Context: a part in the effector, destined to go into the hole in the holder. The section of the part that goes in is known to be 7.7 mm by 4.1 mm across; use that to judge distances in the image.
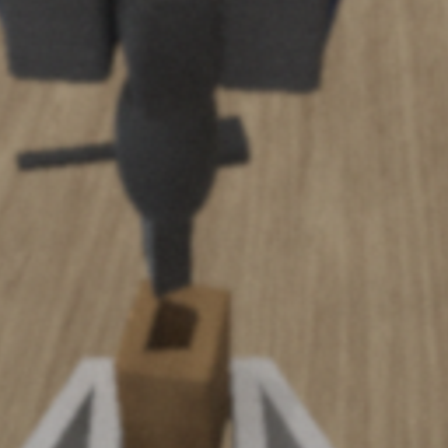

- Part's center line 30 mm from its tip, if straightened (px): x=157, y=26
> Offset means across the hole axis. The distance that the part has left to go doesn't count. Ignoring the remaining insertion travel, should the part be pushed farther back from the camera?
Yes.
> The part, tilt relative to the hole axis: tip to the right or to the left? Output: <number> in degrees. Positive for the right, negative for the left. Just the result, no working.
-1
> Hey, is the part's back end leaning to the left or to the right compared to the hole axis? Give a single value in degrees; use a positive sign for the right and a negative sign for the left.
+1
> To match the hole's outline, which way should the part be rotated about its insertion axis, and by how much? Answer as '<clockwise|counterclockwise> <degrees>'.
clockwise 22
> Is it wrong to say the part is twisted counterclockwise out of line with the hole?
No
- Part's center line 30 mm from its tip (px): x=167, y=55
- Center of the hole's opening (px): x=173, y=325
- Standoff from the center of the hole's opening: 10.5 mm
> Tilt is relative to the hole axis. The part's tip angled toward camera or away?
away
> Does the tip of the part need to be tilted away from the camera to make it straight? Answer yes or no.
no
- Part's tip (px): x=167, y=269
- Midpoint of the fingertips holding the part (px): x=166, y=57
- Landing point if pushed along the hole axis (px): x=170, y=336
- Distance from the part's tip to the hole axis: 1.7 mm
